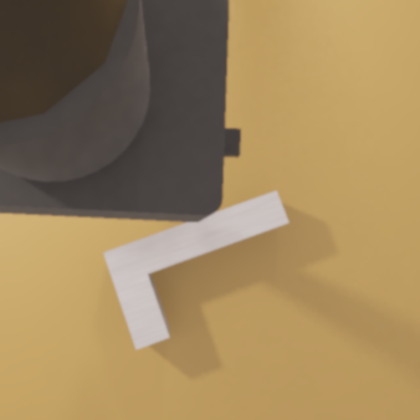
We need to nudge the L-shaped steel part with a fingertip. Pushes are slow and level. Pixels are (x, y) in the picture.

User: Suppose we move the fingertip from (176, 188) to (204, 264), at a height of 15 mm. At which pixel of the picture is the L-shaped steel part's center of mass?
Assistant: (181, 255)

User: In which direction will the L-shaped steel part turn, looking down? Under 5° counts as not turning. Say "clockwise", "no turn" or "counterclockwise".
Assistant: clockwise
